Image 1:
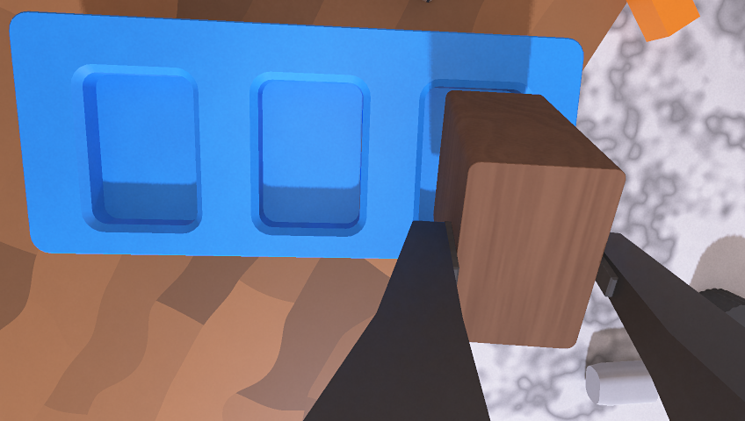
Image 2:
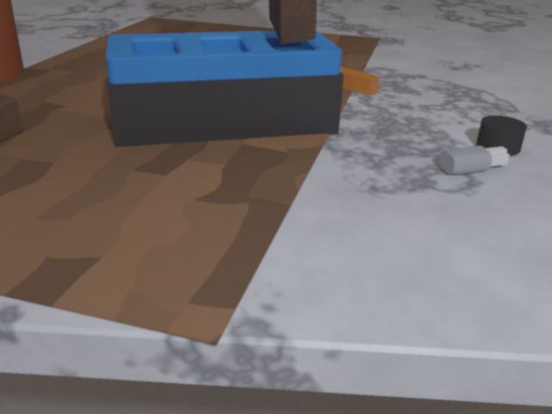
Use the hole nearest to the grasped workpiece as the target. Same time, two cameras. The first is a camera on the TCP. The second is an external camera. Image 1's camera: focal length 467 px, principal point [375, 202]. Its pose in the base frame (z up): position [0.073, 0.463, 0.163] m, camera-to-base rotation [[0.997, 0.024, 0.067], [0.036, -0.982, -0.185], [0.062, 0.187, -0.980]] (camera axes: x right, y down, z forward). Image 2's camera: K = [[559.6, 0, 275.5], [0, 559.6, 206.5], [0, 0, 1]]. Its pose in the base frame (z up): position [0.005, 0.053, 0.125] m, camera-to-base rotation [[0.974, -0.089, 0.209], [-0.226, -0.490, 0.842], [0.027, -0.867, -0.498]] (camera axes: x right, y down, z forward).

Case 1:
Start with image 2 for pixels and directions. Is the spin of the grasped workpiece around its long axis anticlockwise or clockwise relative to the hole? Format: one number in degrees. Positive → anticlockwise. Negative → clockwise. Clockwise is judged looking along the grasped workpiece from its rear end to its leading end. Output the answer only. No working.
0
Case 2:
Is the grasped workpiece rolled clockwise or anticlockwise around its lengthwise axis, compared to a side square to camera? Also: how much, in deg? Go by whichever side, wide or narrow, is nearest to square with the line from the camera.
14° anticlockwise
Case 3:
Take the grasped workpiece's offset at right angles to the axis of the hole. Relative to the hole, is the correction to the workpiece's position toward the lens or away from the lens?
Toward the lens
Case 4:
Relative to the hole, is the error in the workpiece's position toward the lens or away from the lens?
Away from the lens
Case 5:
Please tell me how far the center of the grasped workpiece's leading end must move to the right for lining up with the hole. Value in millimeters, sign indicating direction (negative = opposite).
-0.5
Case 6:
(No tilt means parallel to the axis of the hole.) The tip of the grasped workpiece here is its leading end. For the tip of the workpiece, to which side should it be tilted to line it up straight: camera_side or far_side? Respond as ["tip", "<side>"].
["tip", "camera_side"]
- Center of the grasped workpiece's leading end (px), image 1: [485, 161]
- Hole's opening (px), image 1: [473, 162]
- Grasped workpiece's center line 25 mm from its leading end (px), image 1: [501, 202]
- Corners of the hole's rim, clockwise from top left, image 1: [426, 85], [529, 89], [515, 233], [418, 231]
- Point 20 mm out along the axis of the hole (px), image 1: [493, 170]
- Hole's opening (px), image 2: [290, 41]
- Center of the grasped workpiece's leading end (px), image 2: [291, 27]
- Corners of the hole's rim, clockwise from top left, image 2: [264, 35], [302, 34], [319, 48], [277, 50]
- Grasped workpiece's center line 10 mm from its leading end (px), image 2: [291, 14]
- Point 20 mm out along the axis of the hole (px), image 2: [291, 13]
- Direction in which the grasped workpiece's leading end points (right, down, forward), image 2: [0.02, 0.68, 0.73]
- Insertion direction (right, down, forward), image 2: [-0.03, 0.87, 0.50]
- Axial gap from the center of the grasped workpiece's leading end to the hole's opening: 9.7 mm
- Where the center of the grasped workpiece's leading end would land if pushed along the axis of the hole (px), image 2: [291, 41]
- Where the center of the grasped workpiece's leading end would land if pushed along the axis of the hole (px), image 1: [475, 158]
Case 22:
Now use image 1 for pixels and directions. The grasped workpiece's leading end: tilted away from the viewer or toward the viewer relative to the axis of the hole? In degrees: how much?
1° away
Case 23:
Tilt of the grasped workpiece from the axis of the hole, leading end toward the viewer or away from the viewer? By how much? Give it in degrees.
1° away
